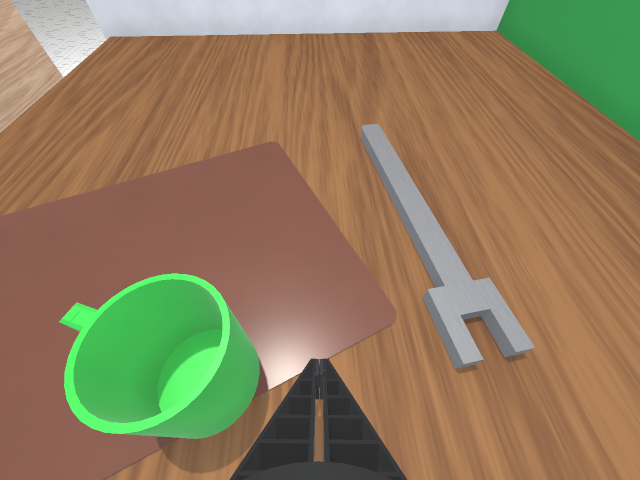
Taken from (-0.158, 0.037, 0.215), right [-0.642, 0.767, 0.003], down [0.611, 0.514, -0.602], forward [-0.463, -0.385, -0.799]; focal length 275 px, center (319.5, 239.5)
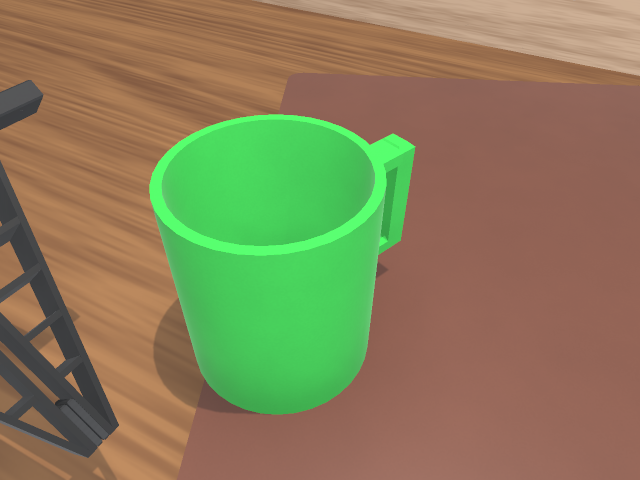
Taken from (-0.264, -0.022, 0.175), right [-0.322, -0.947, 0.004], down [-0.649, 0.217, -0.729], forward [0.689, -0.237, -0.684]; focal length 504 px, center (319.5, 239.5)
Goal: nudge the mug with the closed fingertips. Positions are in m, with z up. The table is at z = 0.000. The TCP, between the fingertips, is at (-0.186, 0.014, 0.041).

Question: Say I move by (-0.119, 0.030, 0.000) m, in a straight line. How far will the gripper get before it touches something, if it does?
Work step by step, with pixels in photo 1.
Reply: Path of the gripper's tip: (319, 370) to (453, 265)
Height above the table: 0.041 m to 0.041 m
Nothing is in the way.
Answer: All the way

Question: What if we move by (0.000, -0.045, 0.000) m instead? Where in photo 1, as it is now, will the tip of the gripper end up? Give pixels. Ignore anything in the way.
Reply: (265, 322)

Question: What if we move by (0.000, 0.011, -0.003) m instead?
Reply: (333, 384)

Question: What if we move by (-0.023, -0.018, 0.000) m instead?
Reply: (321, 321)

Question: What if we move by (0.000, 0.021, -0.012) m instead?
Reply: (346, 400)
